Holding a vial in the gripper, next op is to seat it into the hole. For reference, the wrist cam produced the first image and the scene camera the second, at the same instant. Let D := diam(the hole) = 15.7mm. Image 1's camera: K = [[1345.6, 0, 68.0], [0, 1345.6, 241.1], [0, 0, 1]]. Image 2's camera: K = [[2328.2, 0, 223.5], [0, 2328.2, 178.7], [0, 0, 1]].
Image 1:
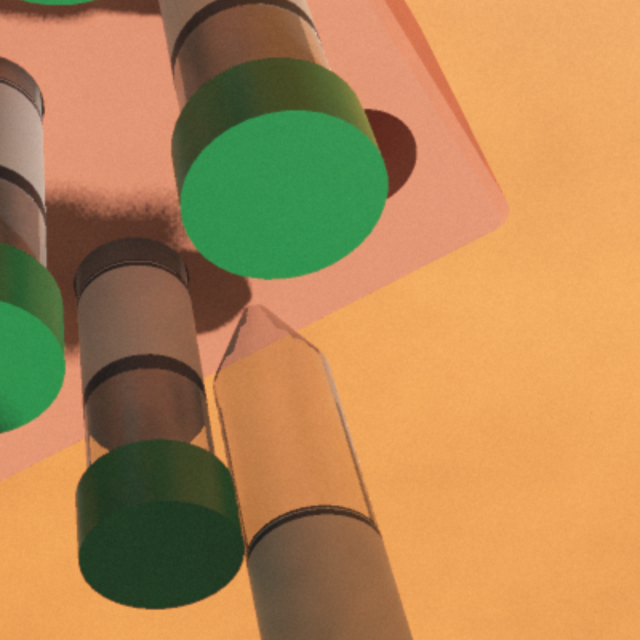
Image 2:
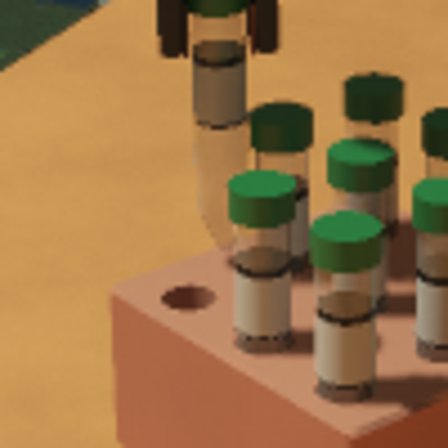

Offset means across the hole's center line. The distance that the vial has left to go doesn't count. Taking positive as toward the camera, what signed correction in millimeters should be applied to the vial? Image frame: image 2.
+23 mm
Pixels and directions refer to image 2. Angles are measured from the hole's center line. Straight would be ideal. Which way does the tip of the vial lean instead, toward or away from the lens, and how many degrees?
Away from the lens, 2°
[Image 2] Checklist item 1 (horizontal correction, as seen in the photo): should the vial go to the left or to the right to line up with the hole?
Left
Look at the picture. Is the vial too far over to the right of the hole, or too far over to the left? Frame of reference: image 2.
right
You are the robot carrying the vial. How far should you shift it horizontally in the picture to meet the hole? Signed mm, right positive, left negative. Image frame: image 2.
-11 mm
